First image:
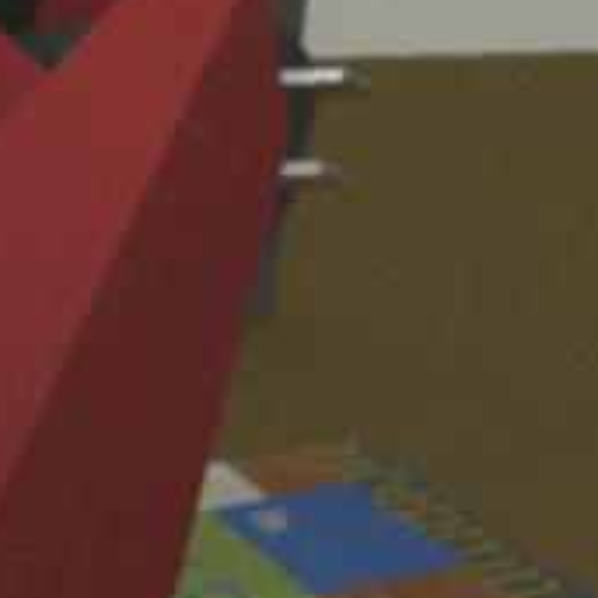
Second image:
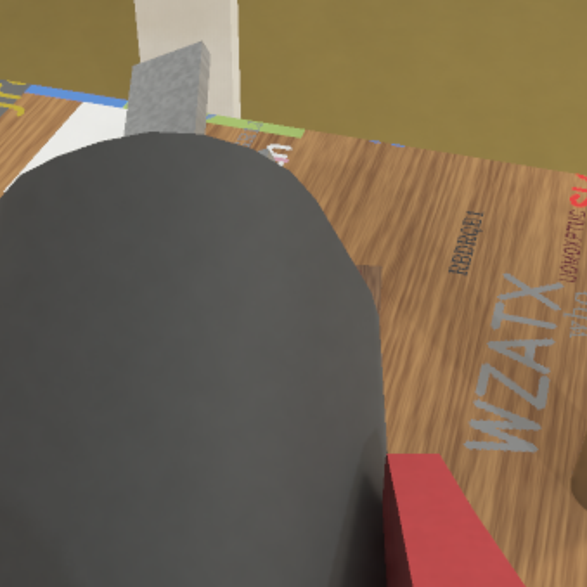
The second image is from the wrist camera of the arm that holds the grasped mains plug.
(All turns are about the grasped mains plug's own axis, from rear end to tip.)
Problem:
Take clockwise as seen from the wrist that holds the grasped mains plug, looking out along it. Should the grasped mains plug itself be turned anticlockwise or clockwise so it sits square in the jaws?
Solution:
Clockwise
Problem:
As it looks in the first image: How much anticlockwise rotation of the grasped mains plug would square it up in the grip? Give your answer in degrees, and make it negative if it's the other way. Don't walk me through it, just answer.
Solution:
24
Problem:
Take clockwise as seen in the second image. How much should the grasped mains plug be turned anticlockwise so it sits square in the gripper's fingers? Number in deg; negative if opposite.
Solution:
-24
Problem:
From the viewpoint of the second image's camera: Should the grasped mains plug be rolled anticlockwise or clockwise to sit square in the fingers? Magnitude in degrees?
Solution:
Clockwise, 24°
